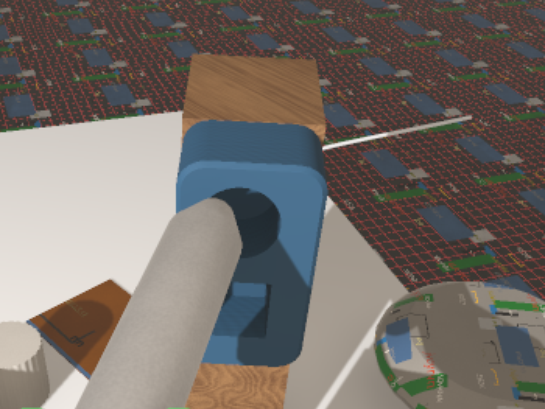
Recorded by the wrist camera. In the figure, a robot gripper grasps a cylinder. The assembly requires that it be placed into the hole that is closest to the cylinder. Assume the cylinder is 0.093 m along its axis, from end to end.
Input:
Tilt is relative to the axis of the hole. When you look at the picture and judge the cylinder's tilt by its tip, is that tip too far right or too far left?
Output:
The tip is too far right.
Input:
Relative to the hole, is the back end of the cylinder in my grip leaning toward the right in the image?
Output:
No
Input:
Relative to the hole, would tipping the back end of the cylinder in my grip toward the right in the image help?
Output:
Yes
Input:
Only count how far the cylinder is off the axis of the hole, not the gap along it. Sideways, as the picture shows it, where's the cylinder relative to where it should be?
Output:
Too far left
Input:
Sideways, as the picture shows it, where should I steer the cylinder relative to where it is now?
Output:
Further right
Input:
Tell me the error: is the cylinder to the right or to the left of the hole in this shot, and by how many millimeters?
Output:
To the left, 6.4 millimeters
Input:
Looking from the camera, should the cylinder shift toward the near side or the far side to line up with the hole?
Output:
Far side
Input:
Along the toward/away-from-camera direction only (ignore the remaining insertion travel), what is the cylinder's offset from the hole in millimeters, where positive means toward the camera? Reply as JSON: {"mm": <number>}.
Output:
{"mm": 4.1}
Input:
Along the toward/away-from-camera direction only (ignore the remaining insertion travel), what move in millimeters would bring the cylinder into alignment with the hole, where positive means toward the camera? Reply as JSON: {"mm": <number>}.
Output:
{"mm": -4.1}
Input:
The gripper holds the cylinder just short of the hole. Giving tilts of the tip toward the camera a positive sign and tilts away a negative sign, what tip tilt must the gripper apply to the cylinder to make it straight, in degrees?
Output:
-2°
